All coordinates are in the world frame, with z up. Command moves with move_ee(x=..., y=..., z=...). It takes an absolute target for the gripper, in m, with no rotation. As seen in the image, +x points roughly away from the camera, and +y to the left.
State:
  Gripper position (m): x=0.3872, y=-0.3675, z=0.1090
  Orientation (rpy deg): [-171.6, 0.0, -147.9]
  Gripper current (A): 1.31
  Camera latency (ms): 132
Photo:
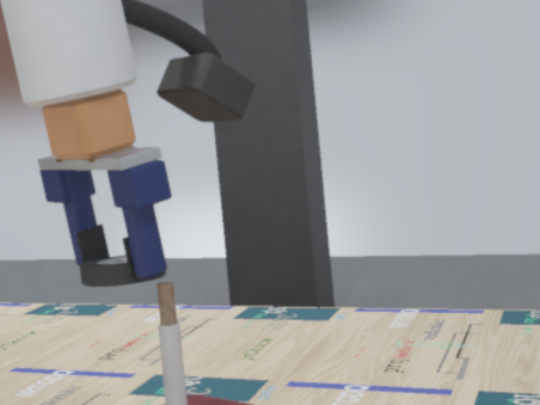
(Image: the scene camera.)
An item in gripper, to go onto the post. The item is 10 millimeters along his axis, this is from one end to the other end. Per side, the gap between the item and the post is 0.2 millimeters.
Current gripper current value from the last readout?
1.31 A

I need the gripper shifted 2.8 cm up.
move_ee(x=0.3872, y=-0.3675, z=0.1370)
